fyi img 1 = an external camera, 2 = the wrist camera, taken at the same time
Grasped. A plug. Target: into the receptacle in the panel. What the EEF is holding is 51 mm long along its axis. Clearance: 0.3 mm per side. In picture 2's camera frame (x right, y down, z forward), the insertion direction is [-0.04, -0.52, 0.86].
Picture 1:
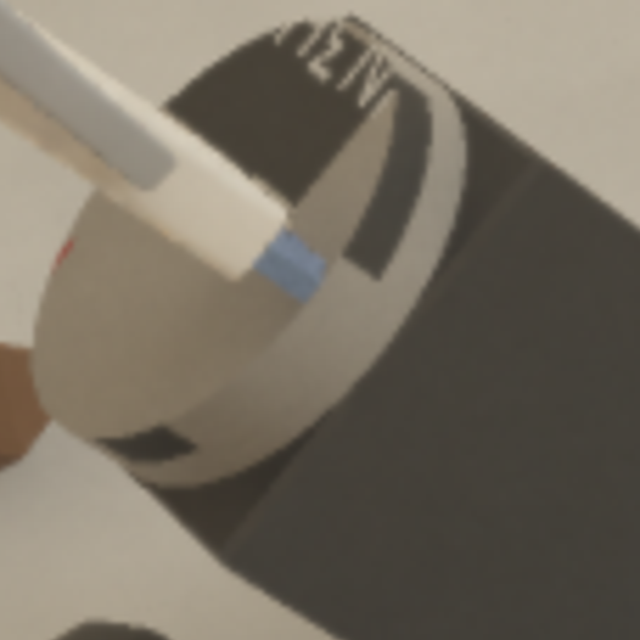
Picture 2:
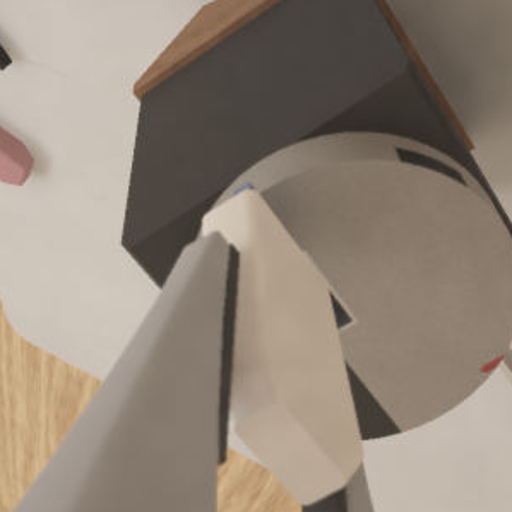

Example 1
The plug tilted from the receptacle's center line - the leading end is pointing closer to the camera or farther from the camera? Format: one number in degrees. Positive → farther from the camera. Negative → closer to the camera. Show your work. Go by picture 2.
If it were straight, the plug would be seen about 28° from end-on
It's seen about 28° from end-on
Its rear end leans 28 - 28 = 0°
Answer: 0

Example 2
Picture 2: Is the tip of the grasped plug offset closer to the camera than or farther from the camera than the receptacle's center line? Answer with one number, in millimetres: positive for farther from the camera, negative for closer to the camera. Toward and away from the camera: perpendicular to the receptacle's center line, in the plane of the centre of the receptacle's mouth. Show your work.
Picture 2: leading end at [263, 224], receptacle at [314, 296]
Picture 1: leading end at [294, 264], receptacle at [256, 216]
Let g be the gap along the axis, d the offset away from picture 2's camera, and s the offset to the right in picture 2
s ≈ -5.9 mm
In picture 2 it looks -11.8 mm out along the axis: 0.54 g + 0.84 d + 0.03 s = -11.8
In picture 1 it looks -6.0 mm out along the axis: 0.88 g + 0.42 d + 0.22 s = -6.0
Solving: g = 1.8 mm, d = -15.0 mm
Answer: -15.0

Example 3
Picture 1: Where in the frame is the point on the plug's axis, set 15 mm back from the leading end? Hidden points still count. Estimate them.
[185, 188]

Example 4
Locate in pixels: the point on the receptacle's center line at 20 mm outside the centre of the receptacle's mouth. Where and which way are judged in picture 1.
[111, 115]

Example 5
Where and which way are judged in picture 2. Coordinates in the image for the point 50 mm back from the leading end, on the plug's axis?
[290, 451]

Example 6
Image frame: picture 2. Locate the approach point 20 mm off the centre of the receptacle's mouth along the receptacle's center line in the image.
[329, 373]

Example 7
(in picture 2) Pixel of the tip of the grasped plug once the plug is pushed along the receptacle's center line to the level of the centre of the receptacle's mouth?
[262, 218]

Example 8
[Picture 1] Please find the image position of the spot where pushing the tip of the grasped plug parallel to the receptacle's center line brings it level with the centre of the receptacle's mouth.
[307, 273]

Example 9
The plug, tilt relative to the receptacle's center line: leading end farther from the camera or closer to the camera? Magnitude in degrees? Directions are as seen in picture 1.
0 deg
